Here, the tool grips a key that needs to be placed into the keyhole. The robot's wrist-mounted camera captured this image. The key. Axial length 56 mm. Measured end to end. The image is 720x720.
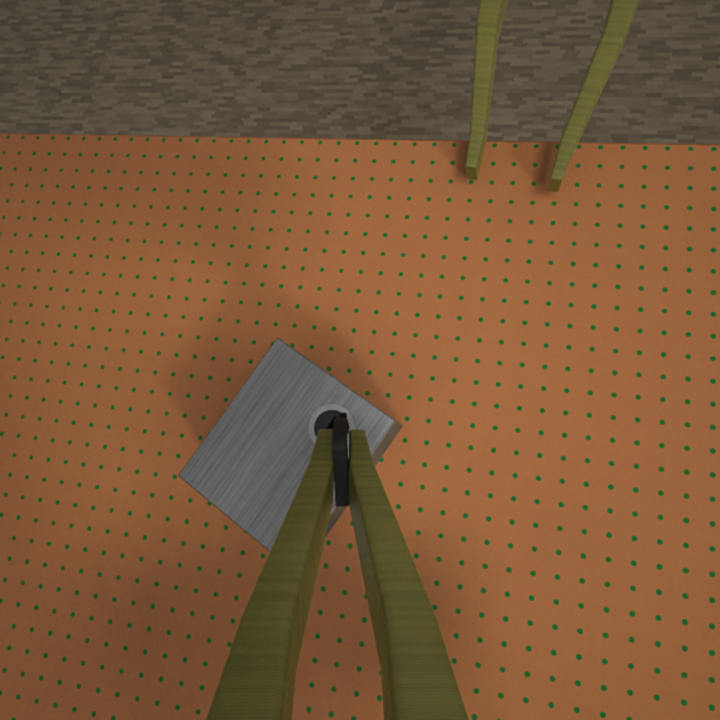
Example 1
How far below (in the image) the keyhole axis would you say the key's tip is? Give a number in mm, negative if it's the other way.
-3
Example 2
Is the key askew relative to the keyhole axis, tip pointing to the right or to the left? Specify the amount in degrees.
9 deg left
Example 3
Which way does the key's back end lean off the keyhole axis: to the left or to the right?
right
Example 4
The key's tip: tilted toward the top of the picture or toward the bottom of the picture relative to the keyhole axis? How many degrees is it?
19 deg up
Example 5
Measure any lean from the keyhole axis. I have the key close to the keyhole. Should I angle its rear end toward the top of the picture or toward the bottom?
Top
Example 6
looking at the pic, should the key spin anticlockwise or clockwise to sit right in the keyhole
clockwise
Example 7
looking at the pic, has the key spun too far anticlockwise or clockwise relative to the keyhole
anticlockwise
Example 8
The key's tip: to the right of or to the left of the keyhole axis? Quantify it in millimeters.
5 mm right
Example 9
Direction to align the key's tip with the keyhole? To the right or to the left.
left
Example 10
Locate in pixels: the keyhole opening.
(331, 427)
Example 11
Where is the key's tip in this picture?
(343, 420)
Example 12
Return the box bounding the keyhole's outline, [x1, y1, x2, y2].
[321, 415, 341, 439]
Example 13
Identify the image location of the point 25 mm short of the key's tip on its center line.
(342, 440)
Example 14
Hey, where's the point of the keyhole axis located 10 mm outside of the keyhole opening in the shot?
(326, 426)
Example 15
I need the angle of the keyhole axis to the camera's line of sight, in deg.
12
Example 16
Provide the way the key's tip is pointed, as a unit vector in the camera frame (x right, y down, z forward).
[-0.02, -0.15, 0.99]
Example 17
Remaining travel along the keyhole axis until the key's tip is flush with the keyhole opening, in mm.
Hard to tell when looking along the axis: about 0 to 18 mm. A side view would help.
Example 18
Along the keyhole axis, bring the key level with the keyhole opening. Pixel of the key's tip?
(344, 420)
